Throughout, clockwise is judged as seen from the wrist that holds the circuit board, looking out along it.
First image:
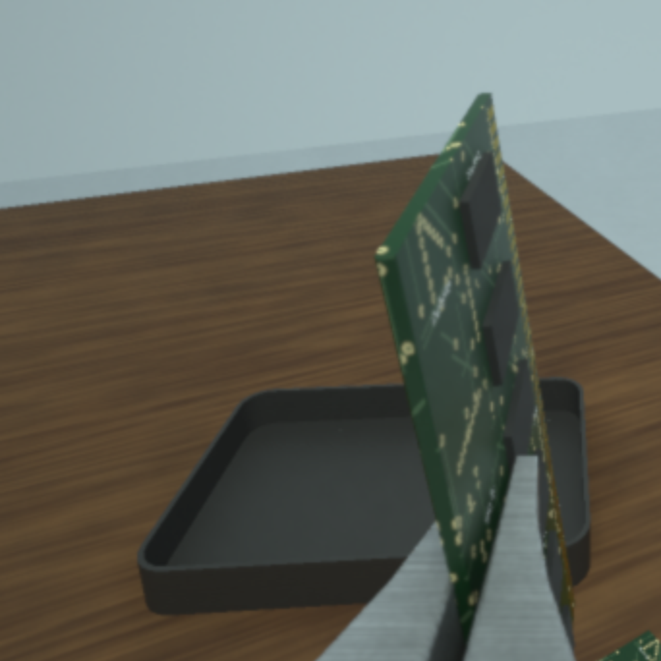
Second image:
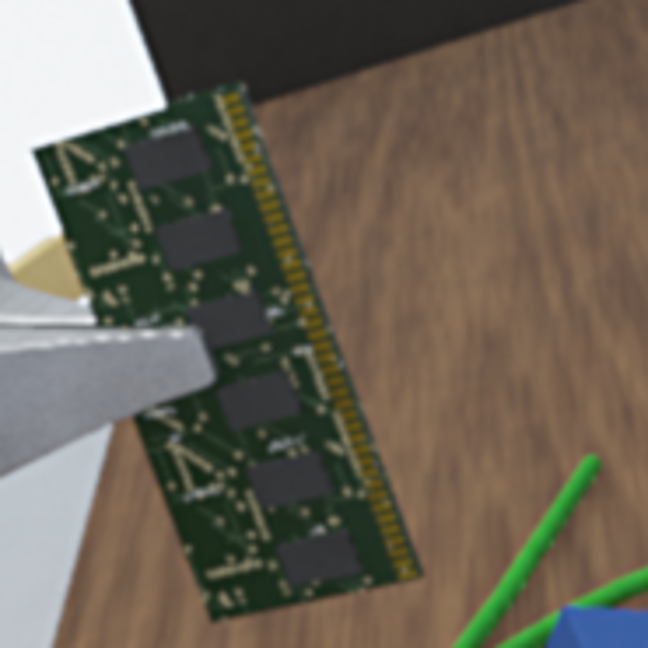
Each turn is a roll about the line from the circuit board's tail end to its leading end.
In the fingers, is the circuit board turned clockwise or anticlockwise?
Anticlockwise
